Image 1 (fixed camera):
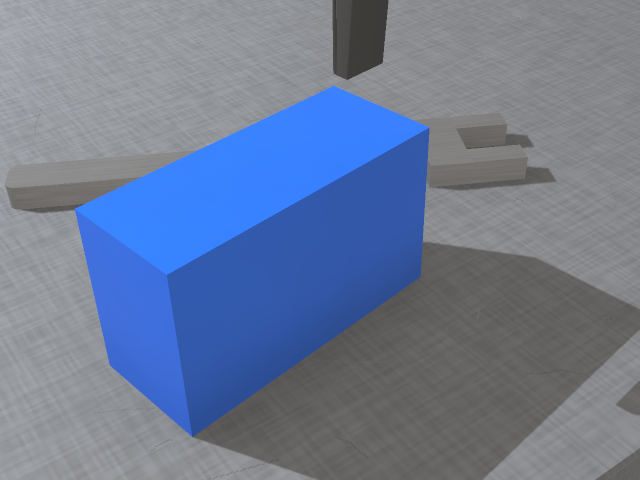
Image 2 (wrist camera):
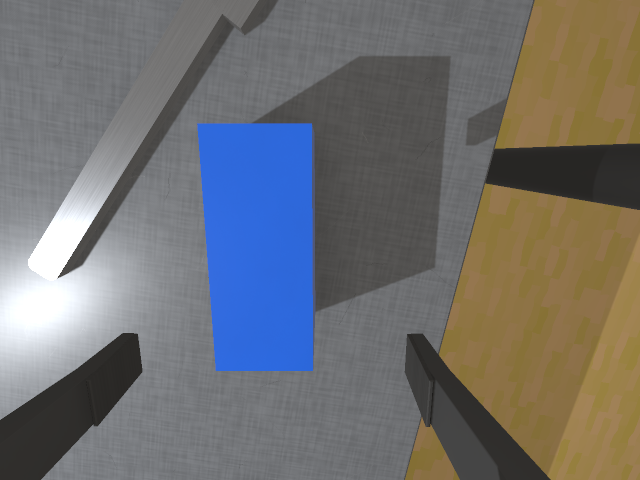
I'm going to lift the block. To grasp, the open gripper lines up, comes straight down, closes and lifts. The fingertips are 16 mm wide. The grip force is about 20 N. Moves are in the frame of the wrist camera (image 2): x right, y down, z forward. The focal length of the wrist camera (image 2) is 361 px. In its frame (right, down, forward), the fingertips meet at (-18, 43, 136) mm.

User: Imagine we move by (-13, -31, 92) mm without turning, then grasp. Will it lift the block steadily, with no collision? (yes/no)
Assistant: yes

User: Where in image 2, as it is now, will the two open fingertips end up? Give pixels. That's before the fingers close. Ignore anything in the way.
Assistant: (193, 258) and (351, 259)

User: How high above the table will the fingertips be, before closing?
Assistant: 60 mm

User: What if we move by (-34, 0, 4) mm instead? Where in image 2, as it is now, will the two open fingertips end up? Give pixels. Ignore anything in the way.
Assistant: (57, 349) and (314, 349)

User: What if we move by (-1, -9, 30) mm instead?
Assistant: (171, 313) and (388, 314)
